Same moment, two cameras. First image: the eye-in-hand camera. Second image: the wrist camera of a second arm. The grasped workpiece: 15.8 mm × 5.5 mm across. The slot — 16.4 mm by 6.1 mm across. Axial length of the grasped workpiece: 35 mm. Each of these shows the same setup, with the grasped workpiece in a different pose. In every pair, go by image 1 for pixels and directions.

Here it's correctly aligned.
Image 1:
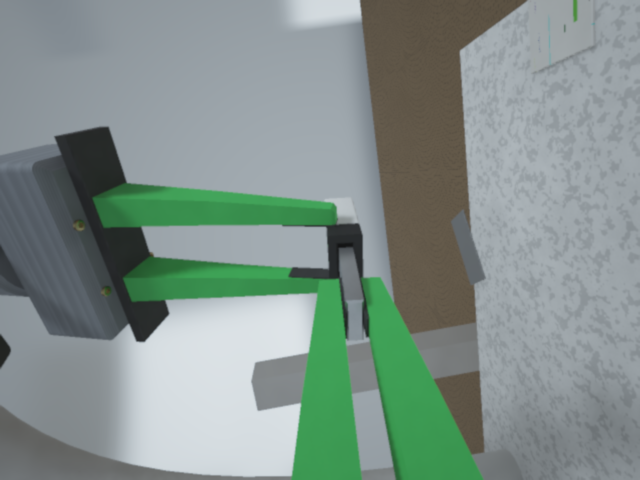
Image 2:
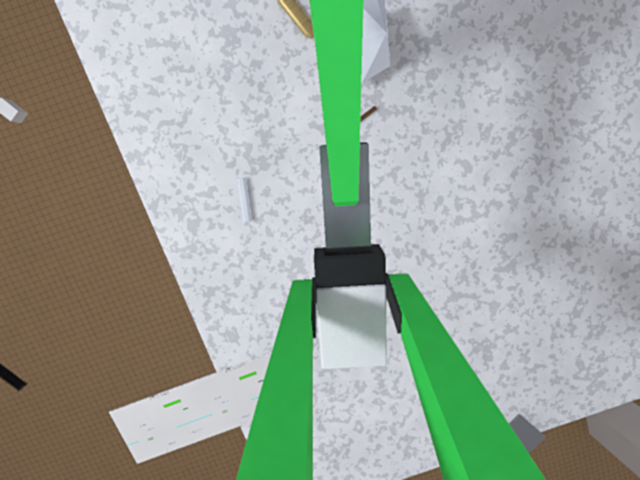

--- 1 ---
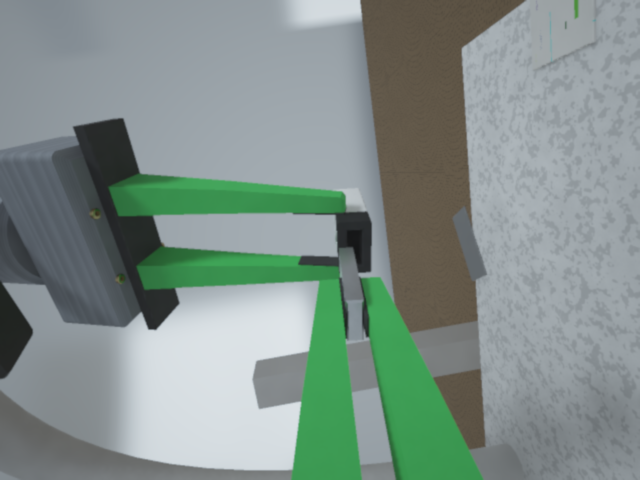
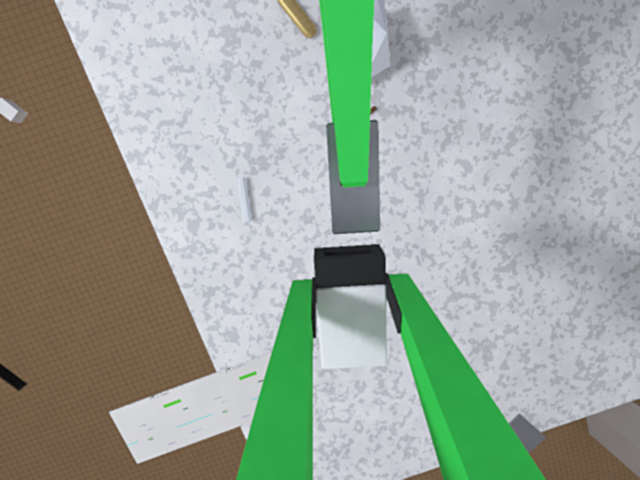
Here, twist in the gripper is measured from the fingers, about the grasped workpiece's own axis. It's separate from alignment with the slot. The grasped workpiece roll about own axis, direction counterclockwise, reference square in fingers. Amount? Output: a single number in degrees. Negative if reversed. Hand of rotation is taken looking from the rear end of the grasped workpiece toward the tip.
0
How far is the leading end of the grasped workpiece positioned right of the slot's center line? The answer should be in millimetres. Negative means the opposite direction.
-5
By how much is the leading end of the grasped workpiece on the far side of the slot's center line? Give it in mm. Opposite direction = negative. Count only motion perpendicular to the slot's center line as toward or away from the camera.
2
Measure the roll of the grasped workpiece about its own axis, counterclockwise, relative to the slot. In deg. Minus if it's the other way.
0
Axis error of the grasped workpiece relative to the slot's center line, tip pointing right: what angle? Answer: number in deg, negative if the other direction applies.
0
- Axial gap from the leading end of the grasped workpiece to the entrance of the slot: 8 mm
